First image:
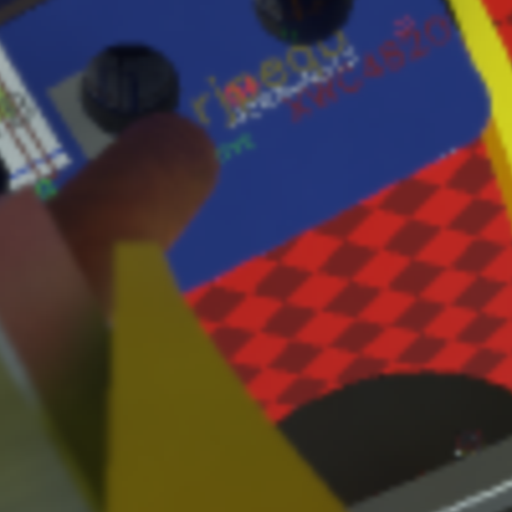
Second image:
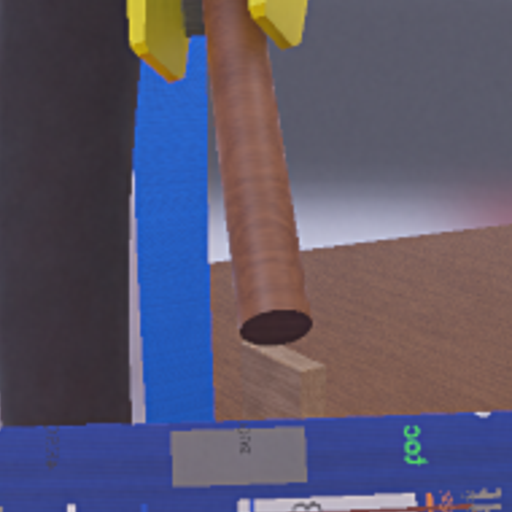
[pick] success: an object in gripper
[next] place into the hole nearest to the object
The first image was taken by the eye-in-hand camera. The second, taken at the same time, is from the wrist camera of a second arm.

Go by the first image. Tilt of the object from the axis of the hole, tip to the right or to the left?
Right

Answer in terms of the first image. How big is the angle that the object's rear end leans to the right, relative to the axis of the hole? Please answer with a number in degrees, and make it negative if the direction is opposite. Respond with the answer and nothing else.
-11

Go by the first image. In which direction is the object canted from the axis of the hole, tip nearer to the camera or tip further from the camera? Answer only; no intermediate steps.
Further

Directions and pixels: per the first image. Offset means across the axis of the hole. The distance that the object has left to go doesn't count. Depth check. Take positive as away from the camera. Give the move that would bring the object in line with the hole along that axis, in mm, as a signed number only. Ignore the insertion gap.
-2

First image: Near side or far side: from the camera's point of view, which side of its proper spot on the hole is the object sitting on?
Far side
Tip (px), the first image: (166, 164)
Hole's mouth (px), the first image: (130, 91)
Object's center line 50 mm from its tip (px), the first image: (43, 296)
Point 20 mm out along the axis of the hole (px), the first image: (130, 157)
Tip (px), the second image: (276, 328)
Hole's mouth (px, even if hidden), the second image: (265, 451)
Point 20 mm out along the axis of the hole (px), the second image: (260, 312)
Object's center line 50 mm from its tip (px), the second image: (239, 66)
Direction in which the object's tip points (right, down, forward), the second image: [0.18, 0.88, -0.43]
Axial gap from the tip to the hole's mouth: 17 mm
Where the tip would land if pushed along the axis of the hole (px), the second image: (280, 446)
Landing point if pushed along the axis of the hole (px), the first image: (163, 109)
